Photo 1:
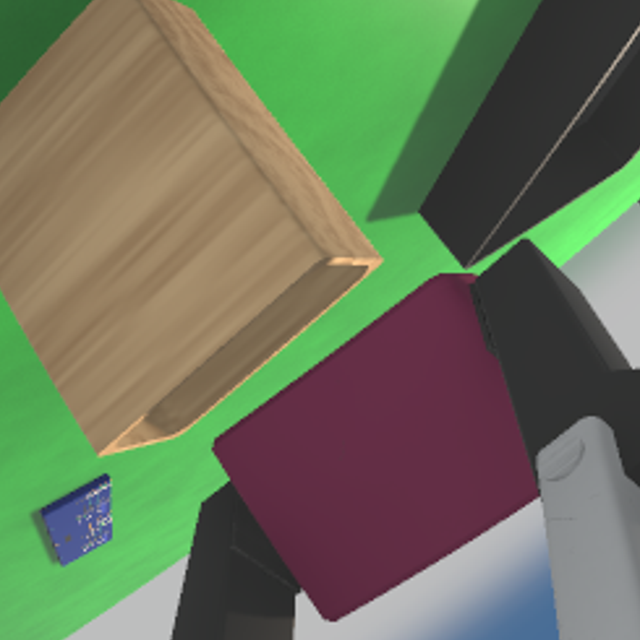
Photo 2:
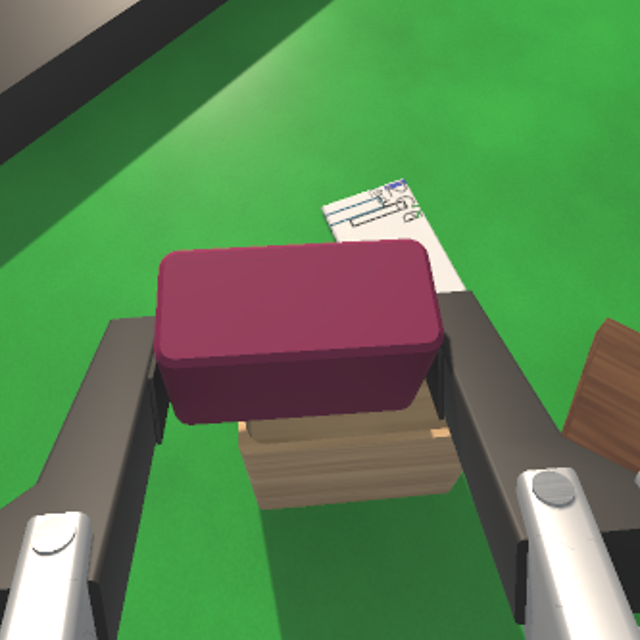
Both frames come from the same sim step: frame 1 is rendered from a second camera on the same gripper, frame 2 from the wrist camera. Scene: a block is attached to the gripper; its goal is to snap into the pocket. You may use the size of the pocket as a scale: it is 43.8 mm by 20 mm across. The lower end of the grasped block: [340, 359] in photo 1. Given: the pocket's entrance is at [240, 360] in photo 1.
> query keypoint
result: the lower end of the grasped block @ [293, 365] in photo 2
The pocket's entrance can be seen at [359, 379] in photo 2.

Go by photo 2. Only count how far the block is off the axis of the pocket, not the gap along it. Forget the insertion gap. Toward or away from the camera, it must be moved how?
Away from the camera

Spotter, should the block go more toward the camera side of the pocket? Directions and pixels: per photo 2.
No

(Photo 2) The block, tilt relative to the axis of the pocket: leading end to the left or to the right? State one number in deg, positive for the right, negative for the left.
-3

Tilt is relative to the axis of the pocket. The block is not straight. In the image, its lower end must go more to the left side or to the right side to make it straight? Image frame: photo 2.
right

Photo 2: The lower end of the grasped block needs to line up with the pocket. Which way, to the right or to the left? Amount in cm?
Right, 1.2 cm

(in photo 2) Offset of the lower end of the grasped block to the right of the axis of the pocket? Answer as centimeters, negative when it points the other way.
-1.2

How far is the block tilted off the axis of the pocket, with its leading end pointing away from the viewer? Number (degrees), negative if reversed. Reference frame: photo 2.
0

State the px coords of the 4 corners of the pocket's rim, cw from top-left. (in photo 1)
[105, 452], [318, 264], [376, 264], [180, 433]

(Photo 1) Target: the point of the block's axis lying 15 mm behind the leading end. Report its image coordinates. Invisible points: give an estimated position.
[402, 449]

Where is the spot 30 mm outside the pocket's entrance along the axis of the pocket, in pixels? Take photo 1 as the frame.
[365, 530]

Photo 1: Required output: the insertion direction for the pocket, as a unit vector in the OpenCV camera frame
[-0.60, -0.72, 0.35]

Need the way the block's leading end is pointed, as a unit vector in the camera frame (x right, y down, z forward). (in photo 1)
[-0.56, -0.75, 0.34]

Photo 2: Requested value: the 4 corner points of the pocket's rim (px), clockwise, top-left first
[243, 337], [461, 319], [485, 424], [245, 446]

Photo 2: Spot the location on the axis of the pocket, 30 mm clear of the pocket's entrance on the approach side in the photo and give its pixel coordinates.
[367, 316]

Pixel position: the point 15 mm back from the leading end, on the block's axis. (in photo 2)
[295, 334]

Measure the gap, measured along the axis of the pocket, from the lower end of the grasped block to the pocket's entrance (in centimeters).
0.9 cm

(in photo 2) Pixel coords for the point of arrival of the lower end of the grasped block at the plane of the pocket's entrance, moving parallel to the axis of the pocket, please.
[294, 382]

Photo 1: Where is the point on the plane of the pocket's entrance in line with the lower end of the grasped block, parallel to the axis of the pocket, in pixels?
[302, 307]
